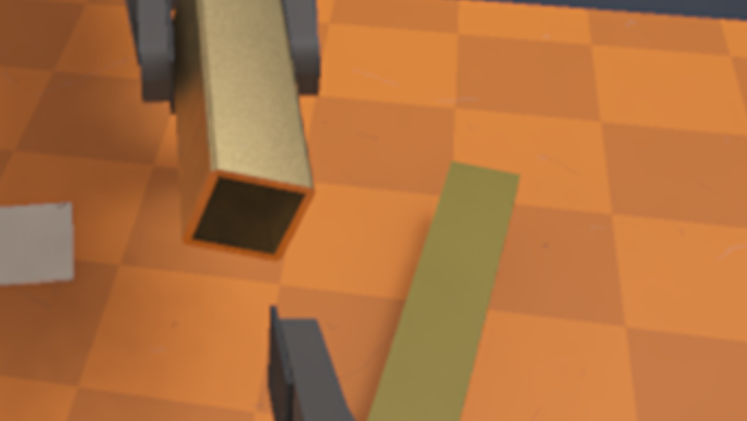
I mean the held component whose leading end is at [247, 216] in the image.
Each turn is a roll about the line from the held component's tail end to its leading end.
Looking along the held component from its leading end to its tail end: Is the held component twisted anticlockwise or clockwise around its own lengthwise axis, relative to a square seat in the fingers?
clockwise
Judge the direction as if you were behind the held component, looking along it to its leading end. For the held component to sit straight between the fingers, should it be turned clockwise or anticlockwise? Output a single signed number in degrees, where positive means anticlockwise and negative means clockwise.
-18
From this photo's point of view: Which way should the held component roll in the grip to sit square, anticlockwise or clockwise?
anticlockwise
